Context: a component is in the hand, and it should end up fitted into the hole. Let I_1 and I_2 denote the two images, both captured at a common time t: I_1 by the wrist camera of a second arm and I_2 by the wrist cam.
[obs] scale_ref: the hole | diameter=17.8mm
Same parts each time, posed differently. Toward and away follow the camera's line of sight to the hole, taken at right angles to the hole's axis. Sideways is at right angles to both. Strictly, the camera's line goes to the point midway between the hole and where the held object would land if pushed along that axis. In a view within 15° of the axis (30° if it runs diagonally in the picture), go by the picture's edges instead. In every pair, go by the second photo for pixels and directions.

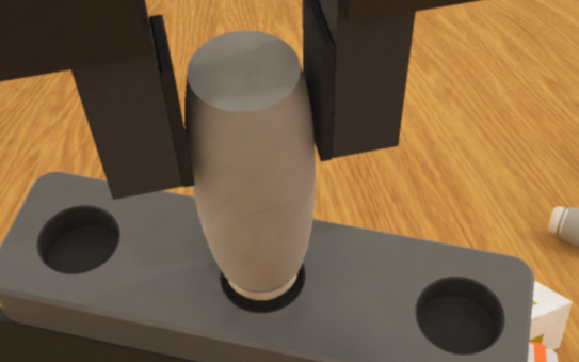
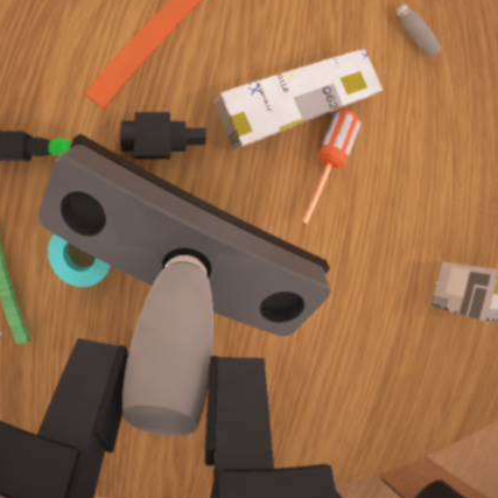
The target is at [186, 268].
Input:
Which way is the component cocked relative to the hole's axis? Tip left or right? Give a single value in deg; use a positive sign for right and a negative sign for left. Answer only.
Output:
0

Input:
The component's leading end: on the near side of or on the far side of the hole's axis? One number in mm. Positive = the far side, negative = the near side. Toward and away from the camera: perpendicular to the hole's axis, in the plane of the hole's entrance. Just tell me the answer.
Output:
0

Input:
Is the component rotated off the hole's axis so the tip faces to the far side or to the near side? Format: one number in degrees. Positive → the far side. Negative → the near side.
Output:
0

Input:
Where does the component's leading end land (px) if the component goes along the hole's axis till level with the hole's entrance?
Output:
[186, 268]

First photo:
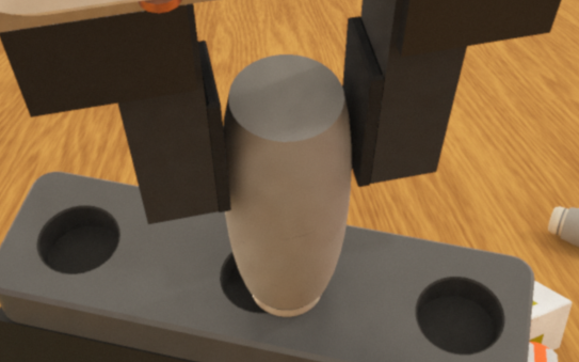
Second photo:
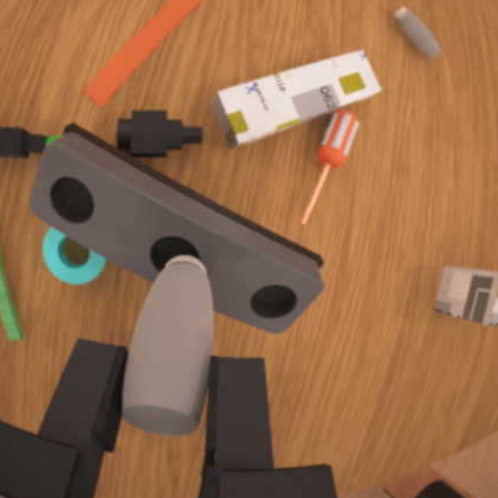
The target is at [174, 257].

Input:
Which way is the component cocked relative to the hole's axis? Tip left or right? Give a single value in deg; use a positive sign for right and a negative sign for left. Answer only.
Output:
-1

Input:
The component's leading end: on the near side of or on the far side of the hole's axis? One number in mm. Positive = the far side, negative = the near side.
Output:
+4

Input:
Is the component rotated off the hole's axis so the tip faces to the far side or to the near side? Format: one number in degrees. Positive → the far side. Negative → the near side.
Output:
-2

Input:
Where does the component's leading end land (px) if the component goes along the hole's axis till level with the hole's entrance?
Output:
[186, 269]

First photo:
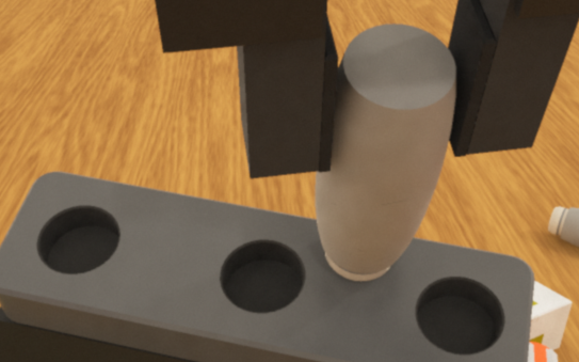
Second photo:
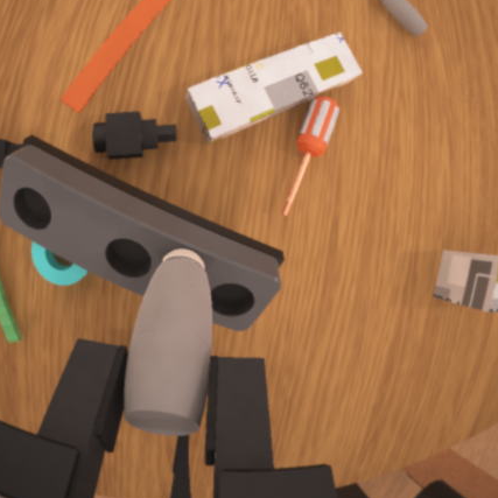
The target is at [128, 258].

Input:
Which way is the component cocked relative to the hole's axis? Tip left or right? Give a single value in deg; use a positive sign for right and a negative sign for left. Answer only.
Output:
-4

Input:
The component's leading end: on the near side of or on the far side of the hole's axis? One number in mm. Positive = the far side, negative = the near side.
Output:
-9

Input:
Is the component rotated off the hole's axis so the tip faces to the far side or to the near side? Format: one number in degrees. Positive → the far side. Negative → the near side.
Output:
-3

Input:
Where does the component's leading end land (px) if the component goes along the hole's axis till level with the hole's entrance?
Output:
[184, 261]

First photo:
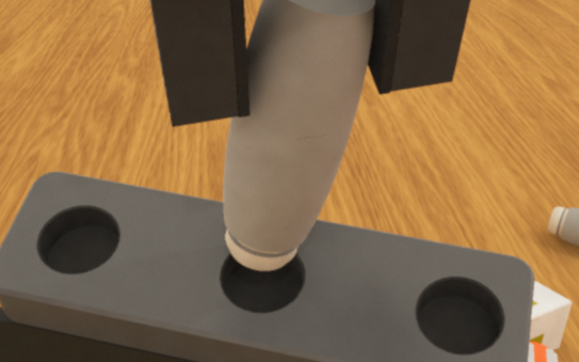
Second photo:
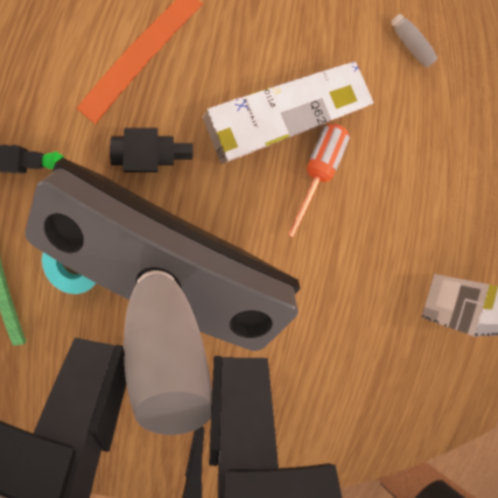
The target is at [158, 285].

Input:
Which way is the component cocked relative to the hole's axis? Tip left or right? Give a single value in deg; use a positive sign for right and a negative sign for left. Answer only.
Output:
-12

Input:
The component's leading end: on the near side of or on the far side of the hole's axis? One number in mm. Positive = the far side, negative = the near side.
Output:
-4

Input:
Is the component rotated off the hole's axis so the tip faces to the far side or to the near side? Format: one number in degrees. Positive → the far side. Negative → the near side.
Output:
+15

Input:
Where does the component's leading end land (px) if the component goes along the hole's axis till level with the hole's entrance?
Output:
[158, 278]
